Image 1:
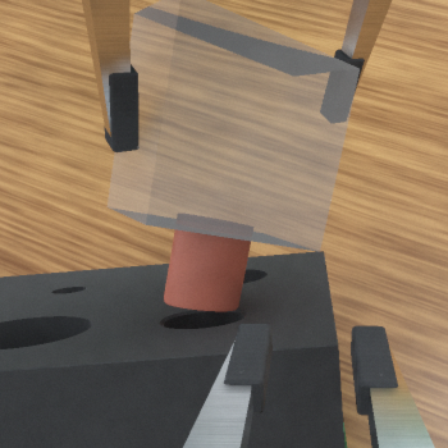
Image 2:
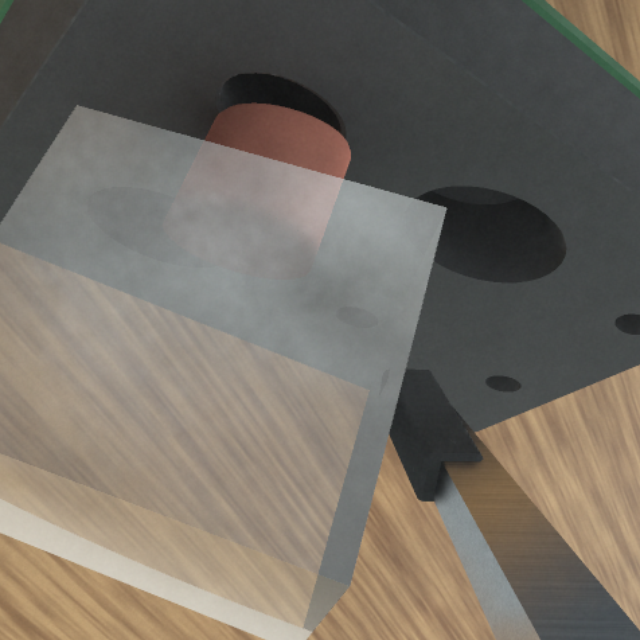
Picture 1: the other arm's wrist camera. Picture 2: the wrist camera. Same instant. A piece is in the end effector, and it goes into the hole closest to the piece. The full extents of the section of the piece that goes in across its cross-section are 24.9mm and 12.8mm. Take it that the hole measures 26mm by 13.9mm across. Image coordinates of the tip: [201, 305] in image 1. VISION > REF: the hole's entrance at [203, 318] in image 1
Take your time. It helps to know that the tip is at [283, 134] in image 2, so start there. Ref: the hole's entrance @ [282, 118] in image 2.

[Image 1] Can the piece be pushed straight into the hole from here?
No. Swing the piece's back end 19° left and 8° toward the camera, pivoting on its tip. Twist it 34° clockwise, as seen from its back end. Then push it straight in.
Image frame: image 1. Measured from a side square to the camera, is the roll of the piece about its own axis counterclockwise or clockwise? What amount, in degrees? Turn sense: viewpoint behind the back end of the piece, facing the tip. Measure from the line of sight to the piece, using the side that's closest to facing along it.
Counterclockwise, 26°
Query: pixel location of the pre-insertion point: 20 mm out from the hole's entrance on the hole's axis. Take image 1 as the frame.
[193, 257]
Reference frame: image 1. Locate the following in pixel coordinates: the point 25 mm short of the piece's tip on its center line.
[216, 226]
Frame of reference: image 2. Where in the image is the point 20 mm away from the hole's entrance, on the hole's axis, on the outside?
[290, 202]
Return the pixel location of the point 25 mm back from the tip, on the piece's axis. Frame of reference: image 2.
[239, 237]
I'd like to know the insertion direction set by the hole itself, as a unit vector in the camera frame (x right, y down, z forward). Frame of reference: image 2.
[0.02, -0.85, 0.53]
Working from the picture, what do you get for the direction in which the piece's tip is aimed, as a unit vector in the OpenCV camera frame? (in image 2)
[0.37, -0.79, 0.49]
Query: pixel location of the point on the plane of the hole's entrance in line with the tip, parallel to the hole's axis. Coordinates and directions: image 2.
[281, 118]
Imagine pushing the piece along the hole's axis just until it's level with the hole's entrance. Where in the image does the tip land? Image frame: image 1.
[204, 318]
